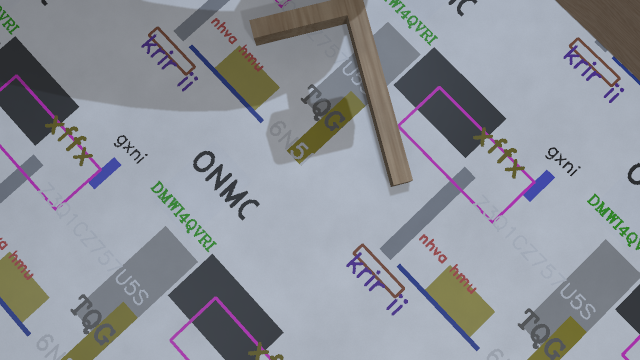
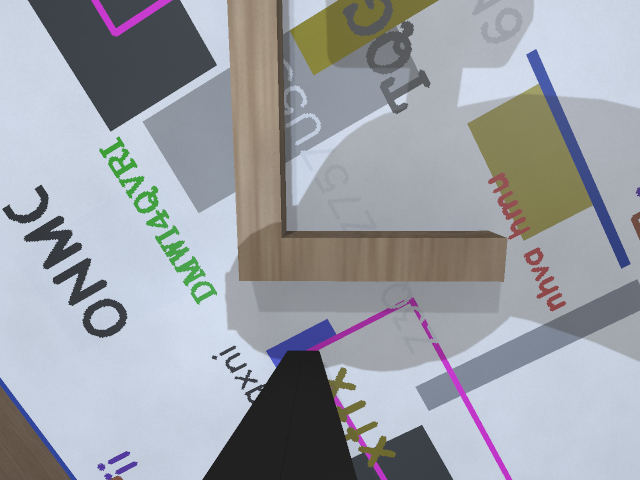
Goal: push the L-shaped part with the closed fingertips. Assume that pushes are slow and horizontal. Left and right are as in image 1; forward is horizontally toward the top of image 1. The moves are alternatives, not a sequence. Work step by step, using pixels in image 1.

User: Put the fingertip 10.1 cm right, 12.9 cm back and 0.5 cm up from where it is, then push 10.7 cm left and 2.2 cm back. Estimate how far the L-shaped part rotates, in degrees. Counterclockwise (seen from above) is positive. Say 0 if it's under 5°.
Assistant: Center of mass: (350, 67)
Path: (454, 116) to (316, 143)
Looking along the push, its line passes 5.6 cm left of the center of mass.
Pushing on the left turns it clockwise.
Answer: -38

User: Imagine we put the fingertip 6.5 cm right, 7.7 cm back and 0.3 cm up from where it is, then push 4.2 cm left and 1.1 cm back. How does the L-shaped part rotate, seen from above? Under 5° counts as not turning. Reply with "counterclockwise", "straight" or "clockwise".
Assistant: Center of mass: (350, 67)
Path: (405, 52) to (352, 66)
The line of the push goes through the center of mass.
That leaves almost no lever to turn it.
Answer: straight

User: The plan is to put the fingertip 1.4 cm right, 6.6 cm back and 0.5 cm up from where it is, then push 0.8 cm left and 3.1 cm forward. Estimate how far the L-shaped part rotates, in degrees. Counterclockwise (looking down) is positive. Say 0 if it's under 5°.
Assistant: Center of mass: (350, 67)
Path: (341, 38) to (331, 1)
Looking along the push, its line passes 0.1 cm left of the center of mass.
That leaves almost no lever to turn it.
Answer: 0
